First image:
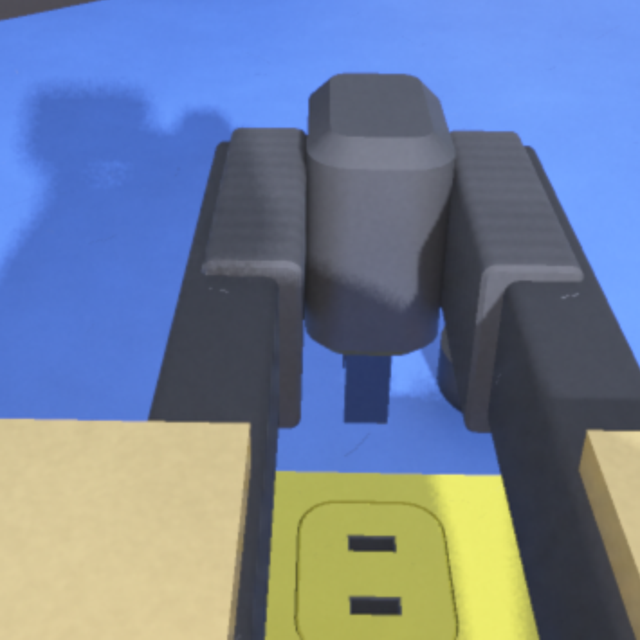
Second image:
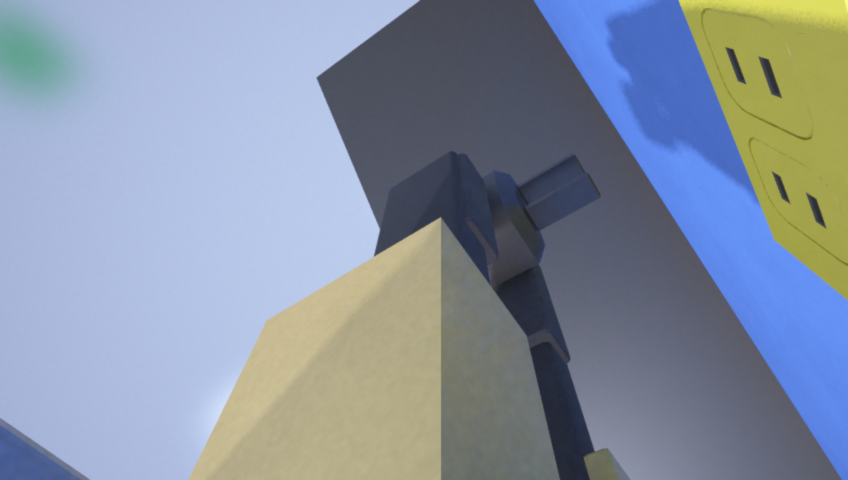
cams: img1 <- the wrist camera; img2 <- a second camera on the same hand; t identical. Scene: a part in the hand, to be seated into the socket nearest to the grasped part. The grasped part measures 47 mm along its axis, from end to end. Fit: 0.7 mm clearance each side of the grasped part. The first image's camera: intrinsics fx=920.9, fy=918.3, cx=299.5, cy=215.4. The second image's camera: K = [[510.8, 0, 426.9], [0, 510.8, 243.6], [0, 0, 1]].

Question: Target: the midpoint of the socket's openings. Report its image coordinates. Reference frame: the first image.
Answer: [373, 573]
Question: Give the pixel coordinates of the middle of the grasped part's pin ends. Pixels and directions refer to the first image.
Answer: [363, 393]
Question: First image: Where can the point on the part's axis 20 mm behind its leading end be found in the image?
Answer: [369, 281]
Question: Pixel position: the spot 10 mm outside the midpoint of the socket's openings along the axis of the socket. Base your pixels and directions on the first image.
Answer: [376, 531]
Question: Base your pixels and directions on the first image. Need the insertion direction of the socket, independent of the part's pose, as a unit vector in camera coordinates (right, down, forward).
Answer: [-0.01, 0.88, 0.48]
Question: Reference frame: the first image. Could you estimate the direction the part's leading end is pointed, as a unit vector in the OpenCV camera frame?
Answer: [-0.01, 0.88, 0.48]
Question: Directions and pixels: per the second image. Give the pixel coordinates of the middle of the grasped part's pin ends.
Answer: [587, 173]
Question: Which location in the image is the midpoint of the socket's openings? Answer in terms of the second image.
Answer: [752, 71]
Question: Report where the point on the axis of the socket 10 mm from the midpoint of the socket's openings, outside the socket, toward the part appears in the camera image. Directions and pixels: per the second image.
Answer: [702, 99]
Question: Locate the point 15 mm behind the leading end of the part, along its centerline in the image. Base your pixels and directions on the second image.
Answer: [528, 206]
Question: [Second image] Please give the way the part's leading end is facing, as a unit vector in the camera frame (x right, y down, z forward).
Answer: [0.83, -0.48, -0.28]
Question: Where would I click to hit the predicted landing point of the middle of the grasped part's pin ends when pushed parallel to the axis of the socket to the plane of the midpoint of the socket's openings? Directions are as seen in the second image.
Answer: [749, 81]
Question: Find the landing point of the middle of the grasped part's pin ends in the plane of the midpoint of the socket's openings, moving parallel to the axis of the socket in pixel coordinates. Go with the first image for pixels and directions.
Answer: [355, 560]
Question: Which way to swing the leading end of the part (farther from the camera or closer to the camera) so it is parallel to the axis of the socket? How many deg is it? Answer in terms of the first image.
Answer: 0°
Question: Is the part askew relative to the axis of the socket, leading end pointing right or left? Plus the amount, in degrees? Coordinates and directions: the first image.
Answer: 0°
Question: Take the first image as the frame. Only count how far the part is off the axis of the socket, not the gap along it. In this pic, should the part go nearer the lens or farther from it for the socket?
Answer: Nearer
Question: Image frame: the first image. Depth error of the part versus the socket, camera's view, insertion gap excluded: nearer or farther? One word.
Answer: farther
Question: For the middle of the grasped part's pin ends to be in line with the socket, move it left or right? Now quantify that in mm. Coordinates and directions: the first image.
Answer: 3 mm right
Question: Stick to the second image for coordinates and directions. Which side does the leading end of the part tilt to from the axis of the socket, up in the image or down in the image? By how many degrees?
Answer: 0°
